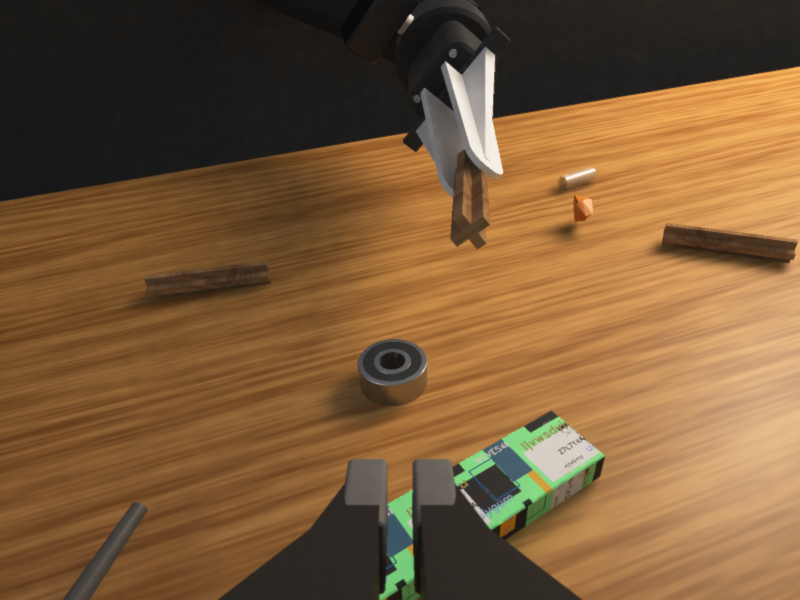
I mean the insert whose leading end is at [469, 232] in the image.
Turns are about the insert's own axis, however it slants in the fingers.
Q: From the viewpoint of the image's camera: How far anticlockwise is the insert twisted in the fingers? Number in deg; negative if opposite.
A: -11.8
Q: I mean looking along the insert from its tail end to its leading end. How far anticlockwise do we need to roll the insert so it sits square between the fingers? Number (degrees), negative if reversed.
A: -11.8
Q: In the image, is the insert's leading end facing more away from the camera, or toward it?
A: toward
